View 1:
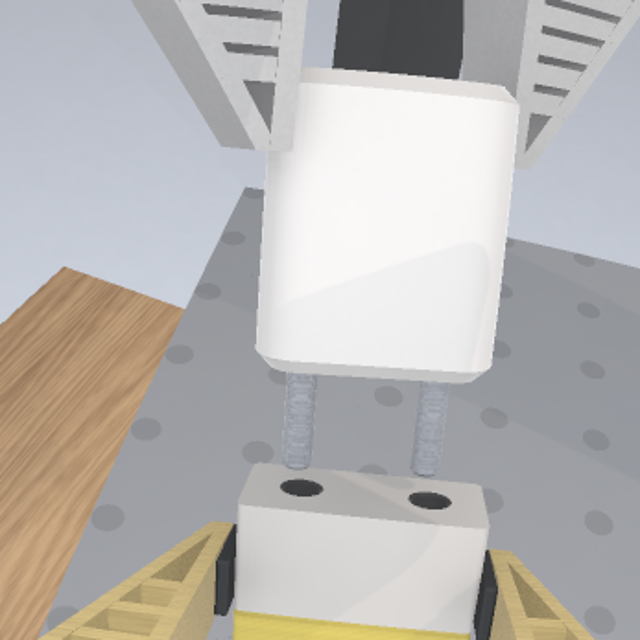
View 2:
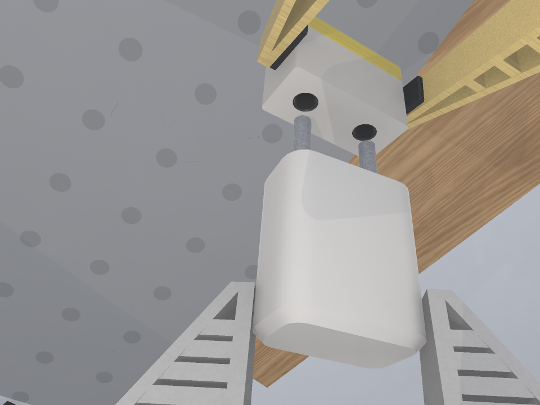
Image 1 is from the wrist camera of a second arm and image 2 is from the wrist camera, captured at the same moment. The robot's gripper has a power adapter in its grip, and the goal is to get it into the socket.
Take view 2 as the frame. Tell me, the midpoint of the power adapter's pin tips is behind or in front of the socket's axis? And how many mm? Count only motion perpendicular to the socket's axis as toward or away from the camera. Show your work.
View 2: tip at (335, 132), socket at (335, 117)
View 1: tip at (360, 469), socket at (365, 494)
Let g be the gap along the axis, d the offset away from view 2's camera, and s the offset to the right in view 2
s ≈ -0.2 mm
In view 2 it looks 3.7 mm out along the axis: 0.71 g + 0.7 d = 3.7
In view 1 it looks -1.1 mm across the axis (right is positive): -0.62 d - 0.78 s = -1.1
Solving: g = 3.2 mm, d = 2.0 mm
=> behind, 2.0 mm
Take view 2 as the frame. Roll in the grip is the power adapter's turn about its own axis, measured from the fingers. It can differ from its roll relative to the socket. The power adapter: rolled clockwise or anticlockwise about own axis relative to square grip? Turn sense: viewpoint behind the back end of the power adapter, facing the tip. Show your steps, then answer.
Across its tip, its midline runs from (295, 117) to (373, 146)
Square in the fingers, that would run from (290, 131) to (380, 133)
So it's rolled about 27° clockwise
=> clockwise
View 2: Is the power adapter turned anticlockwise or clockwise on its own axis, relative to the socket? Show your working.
Across its tip, its midline runs from (295, 117) to (373, 146)
Matched to the socket, that would run from (298, 113) to (370, 149)
So it's rolled about 7° anticlockwise
=> anticlockwise
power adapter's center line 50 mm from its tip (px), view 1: (390, 124)
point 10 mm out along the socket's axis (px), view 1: (372, 430)
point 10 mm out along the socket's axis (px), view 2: (336, 147)
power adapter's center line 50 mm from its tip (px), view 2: (338, 316)
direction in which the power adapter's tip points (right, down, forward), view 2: [0.06, -0.82, 0.57]
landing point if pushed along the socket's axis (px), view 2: (335, 123)
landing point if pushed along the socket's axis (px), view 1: (358, 489)
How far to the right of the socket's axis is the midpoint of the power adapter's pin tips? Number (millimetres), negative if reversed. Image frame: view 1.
-1.1
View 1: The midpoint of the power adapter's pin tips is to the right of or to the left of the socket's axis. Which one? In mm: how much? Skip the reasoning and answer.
left, 1.1 mm
